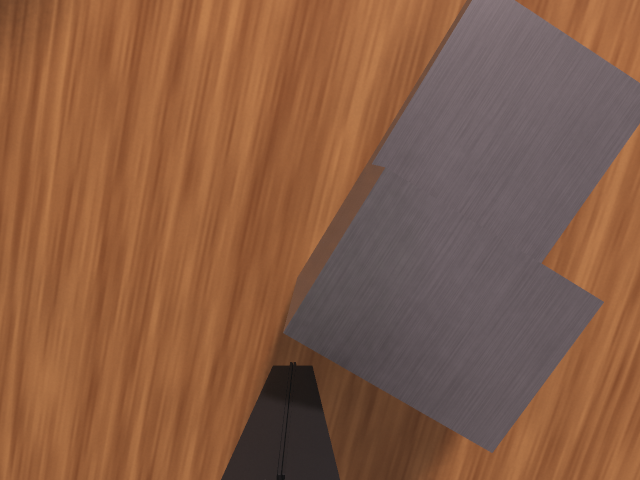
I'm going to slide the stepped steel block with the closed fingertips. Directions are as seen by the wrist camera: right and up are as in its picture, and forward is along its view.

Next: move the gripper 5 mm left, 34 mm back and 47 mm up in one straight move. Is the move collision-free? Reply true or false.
false

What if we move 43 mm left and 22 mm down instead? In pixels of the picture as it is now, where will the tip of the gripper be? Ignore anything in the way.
[138, 463]

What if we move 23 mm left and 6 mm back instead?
[205, 391]
